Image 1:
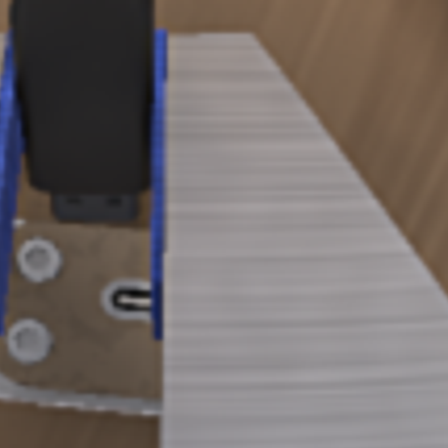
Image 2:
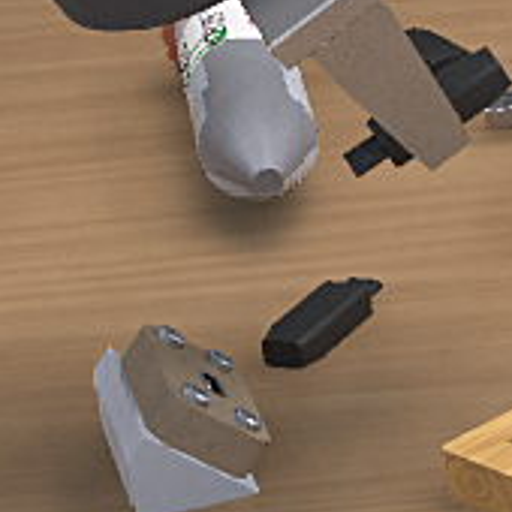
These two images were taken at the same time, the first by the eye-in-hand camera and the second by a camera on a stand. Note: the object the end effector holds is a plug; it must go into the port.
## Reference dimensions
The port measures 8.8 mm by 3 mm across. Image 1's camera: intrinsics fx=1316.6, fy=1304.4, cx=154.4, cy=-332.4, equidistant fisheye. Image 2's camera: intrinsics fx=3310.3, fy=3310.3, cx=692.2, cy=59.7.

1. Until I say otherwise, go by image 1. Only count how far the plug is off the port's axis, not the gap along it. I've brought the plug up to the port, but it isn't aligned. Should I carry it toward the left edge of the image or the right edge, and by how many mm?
The right edge, 1 mm
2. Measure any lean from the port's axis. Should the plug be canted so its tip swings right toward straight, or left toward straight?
Right
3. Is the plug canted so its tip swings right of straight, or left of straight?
Left
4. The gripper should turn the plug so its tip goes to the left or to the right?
So the tip goes to the right.
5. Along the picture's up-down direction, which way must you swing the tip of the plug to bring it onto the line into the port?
Upward
